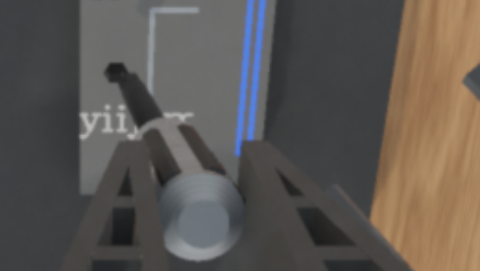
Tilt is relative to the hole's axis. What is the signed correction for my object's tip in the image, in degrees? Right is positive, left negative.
3.9°
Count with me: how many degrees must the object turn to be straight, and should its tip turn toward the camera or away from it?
9.8 degrees, toward the camera.
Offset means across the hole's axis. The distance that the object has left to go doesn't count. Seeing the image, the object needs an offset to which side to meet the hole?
The left
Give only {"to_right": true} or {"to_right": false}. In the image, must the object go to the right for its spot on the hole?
{"to_right": false}
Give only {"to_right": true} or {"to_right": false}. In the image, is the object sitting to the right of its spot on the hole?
{"to_right": true}
